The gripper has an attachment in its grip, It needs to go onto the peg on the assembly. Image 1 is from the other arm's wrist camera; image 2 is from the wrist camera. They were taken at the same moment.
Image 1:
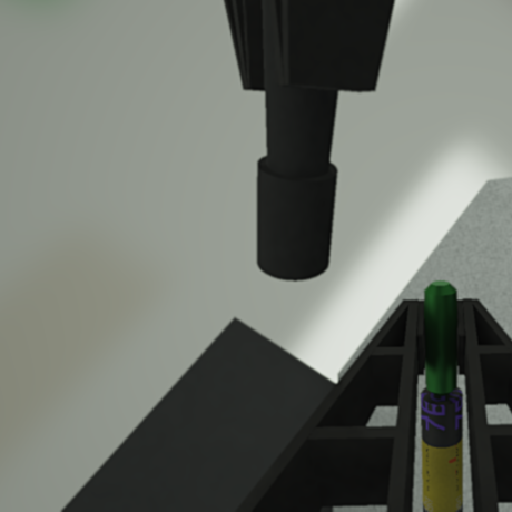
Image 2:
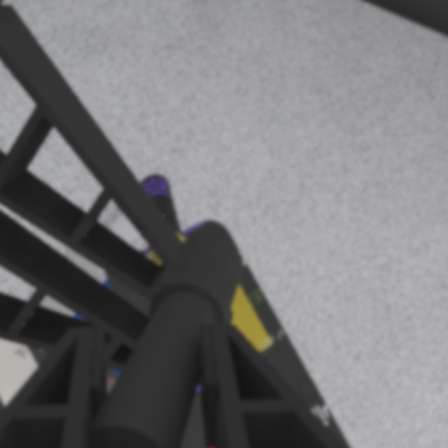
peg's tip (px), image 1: [440, 283]
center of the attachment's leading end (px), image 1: [293, 262]
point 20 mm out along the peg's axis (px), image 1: [439, 200]
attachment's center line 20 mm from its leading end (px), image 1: [298, 168]
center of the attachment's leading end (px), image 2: [210, 261]
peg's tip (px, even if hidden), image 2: [193, 368]
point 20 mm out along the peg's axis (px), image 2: [206, 426]
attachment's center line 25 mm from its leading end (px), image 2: [180, 331]
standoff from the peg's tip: 10 mm
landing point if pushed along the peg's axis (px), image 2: [203, 239]
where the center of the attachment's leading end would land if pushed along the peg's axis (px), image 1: [297, 309]
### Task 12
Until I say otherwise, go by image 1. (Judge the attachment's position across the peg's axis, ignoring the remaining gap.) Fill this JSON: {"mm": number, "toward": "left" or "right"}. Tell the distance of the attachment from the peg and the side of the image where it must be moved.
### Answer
{"mm": 31, "toward": "right"}
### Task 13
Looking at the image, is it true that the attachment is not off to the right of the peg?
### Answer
Yes
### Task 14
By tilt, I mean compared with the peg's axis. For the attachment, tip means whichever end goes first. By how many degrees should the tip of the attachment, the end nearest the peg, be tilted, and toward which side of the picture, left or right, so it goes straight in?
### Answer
9° to the right
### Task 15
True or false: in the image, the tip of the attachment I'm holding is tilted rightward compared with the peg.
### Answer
False
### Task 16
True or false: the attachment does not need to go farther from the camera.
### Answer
False
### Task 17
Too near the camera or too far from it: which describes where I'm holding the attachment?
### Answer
Too near the camera.
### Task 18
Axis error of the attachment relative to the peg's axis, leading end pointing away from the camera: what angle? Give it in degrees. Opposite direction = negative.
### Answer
19
